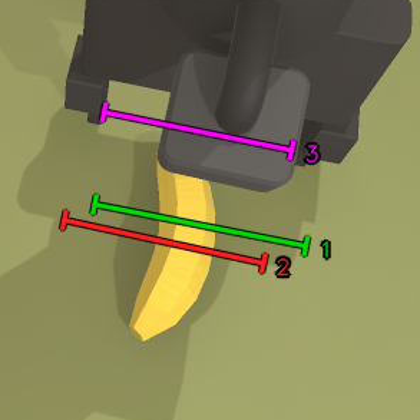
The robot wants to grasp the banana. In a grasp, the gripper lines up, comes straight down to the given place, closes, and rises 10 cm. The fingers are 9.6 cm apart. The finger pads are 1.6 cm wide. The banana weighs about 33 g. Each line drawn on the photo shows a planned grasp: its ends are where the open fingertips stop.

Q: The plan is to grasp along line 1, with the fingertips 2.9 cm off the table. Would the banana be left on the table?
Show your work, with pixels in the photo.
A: Open fingertips: (94, 204) and (305, 246)
Way in: clear.
Between the pads: nothing. They close 0.6 cm short of it.
Answer: Yes
